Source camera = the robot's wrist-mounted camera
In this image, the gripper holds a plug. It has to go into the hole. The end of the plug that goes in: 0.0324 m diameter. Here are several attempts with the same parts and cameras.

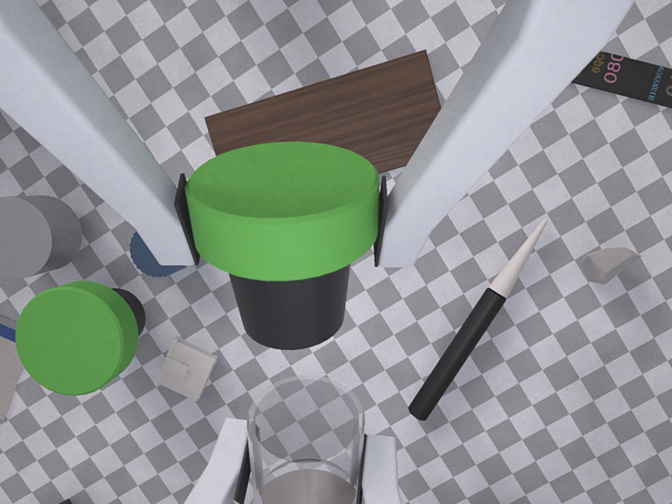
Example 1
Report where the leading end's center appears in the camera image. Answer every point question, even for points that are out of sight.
(293, 315)

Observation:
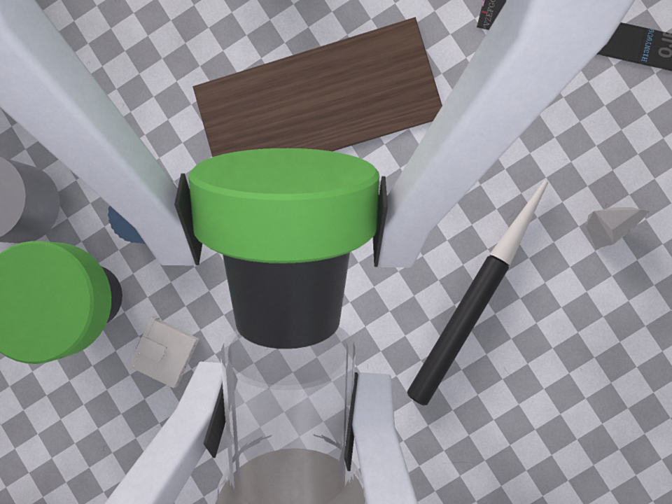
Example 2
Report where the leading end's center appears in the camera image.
(288, 320)

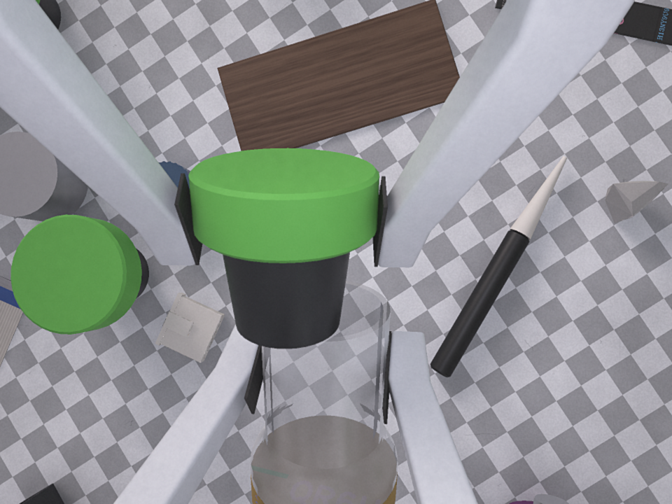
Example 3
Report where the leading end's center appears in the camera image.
(288, 320)

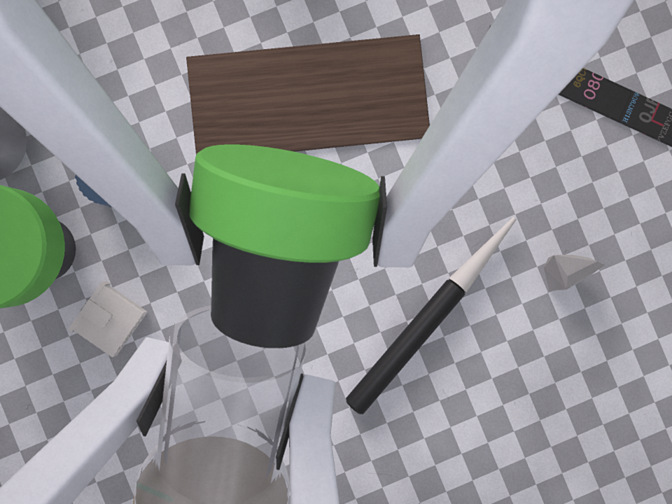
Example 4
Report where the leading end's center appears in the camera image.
(263, 320)

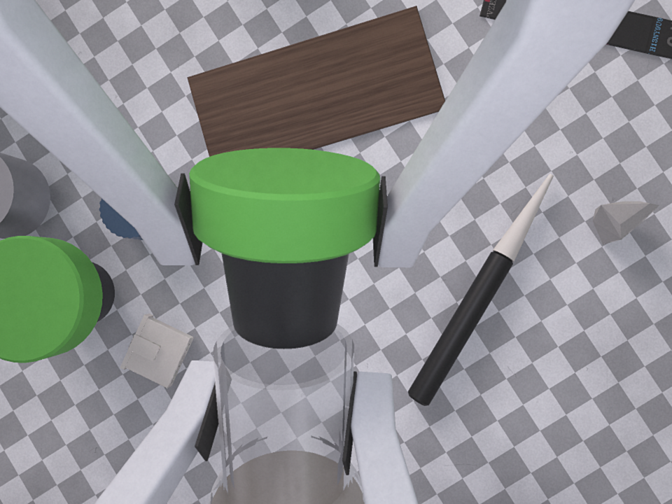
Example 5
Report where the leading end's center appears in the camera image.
(285, 320)

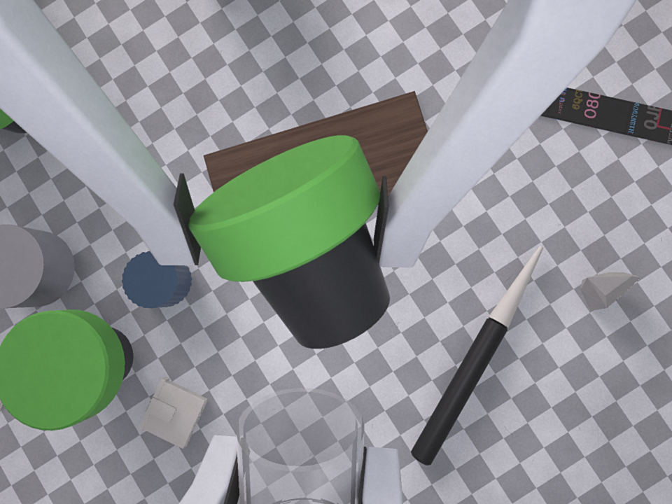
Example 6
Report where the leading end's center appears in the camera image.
(341, 314)
